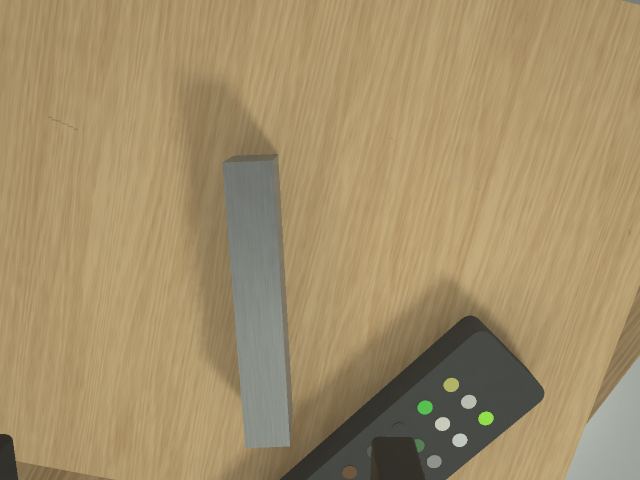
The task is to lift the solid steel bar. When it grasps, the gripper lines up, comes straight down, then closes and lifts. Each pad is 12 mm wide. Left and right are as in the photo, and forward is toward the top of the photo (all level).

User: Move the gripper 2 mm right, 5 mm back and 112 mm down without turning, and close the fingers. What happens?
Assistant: It's held firmly, and lifts cleanly.
